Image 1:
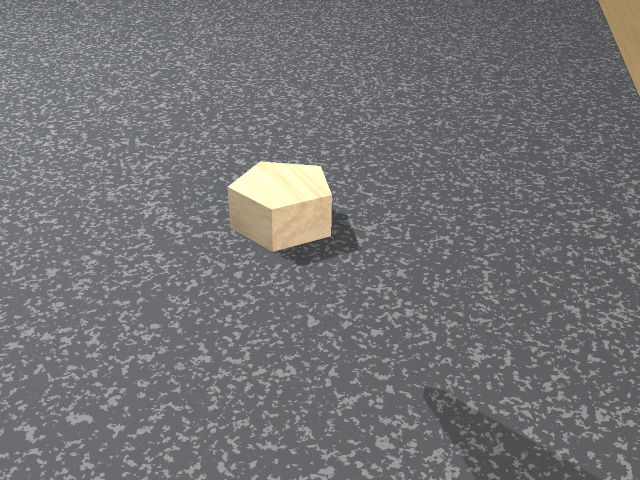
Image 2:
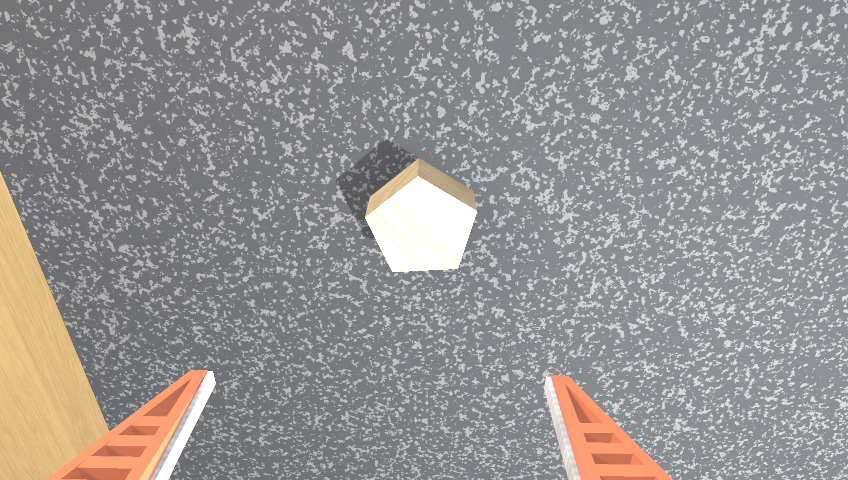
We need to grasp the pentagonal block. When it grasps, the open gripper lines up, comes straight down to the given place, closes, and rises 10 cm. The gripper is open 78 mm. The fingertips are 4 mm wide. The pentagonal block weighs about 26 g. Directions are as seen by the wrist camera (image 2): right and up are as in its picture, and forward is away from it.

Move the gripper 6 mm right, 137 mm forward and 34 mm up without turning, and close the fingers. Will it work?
Yes
